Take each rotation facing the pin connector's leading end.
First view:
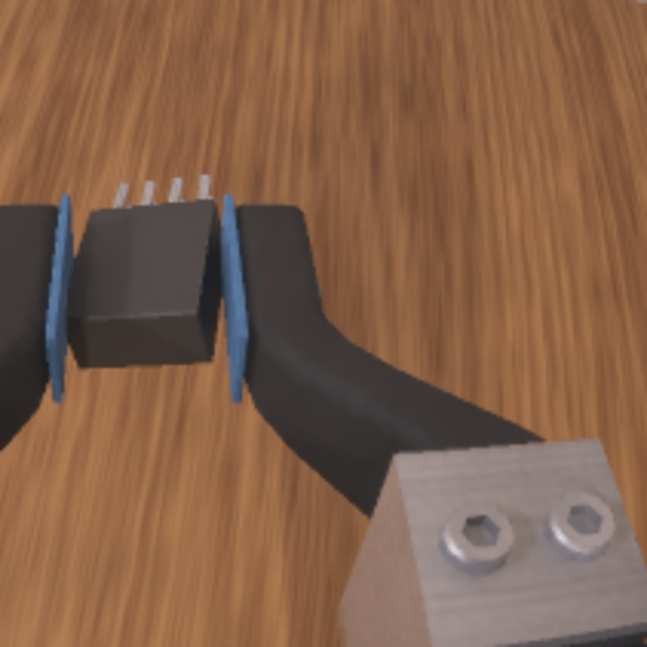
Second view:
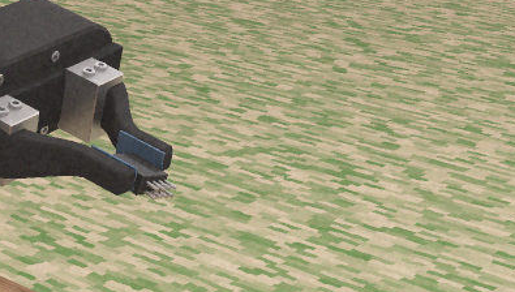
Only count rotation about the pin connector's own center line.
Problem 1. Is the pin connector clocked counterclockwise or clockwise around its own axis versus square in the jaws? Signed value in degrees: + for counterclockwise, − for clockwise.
-14
